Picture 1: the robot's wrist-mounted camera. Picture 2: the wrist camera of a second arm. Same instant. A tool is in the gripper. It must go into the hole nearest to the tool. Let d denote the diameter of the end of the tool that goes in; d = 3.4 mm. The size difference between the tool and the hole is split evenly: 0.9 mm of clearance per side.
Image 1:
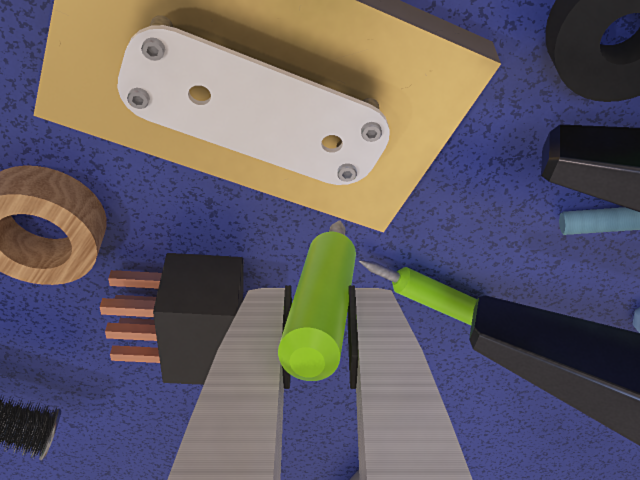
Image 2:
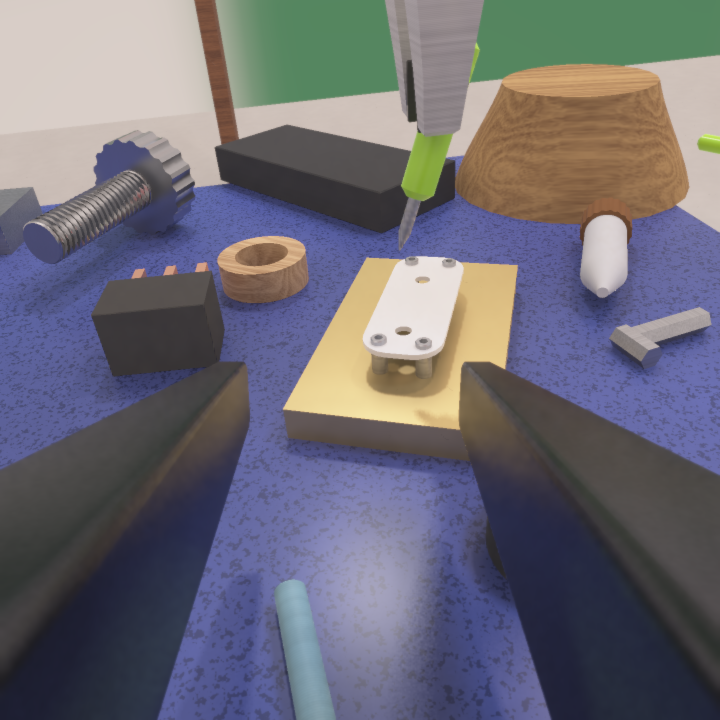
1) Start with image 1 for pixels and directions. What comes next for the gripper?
Swing the tool's rear end 6° right and 21° to the far side, pivoting on its leading end. Shift the tool 1.3 mm left and 0.8 mm to the near side. Then slide it straight in.
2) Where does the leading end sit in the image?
[339, 221]
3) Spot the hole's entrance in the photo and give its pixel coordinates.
[332, 143]
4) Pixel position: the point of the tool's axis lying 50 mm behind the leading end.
[311, 345]
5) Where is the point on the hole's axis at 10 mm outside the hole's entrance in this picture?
[332, 169]
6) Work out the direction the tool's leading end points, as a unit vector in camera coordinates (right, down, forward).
[0.11, -0.39, 0.91]
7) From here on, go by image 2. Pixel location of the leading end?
[399, 250]
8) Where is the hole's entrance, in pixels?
[403, 330]
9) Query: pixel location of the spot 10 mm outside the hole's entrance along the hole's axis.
[402, 302]
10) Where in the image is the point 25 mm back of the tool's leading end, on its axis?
[426, 159]
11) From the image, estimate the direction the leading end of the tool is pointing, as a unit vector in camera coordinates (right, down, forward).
[-0.26, 0.87, 0.41]
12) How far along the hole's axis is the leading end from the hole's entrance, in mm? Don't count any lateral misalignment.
27.2 mm
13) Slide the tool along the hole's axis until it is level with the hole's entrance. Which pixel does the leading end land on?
[402, 333]
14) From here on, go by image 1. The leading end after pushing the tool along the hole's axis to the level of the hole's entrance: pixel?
[337, 146]
